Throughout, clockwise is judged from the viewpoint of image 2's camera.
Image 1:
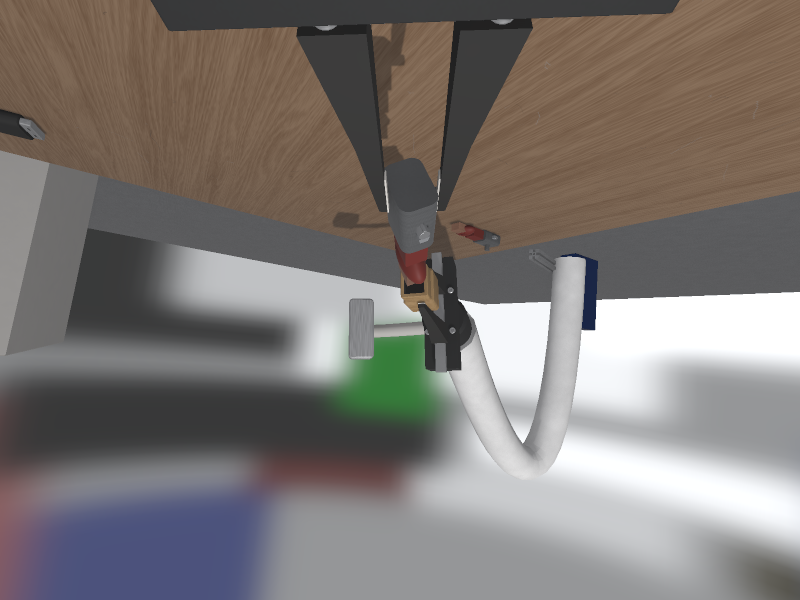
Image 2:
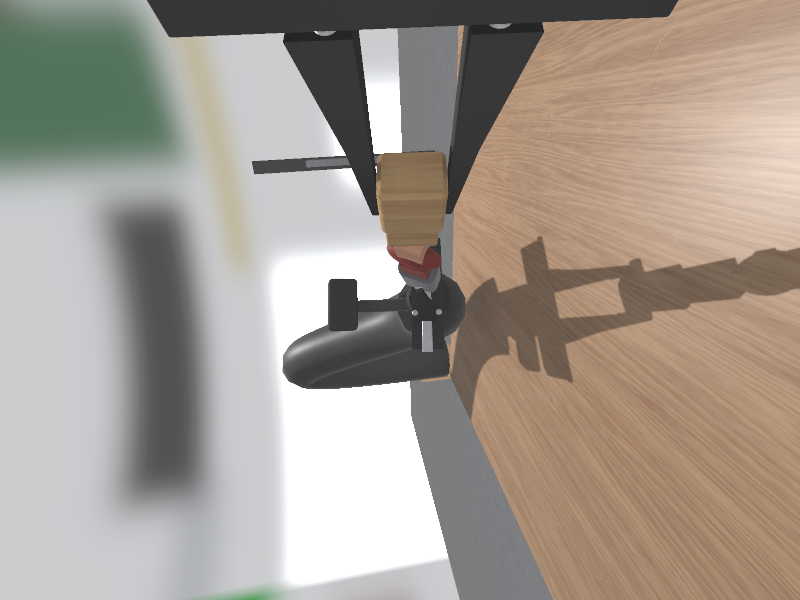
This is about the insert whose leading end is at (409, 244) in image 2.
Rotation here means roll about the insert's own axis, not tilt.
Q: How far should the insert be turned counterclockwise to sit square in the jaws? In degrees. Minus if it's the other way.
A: 21.4
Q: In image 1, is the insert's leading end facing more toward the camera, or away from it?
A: Away
